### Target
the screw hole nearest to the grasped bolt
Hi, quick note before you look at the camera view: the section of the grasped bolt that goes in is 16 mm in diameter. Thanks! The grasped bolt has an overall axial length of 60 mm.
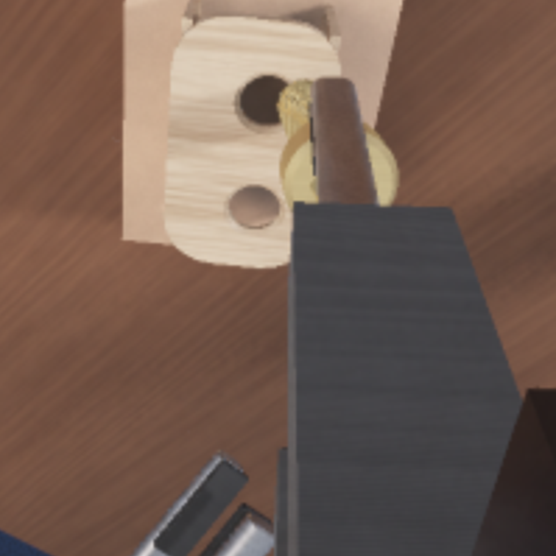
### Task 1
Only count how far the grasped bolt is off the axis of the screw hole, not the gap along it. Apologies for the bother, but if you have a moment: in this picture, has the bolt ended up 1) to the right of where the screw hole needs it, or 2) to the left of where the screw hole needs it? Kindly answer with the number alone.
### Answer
1
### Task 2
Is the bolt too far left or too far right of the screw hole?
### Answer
right
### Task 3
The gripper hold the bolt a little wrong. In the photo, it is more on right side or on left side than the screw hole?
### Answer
Right side
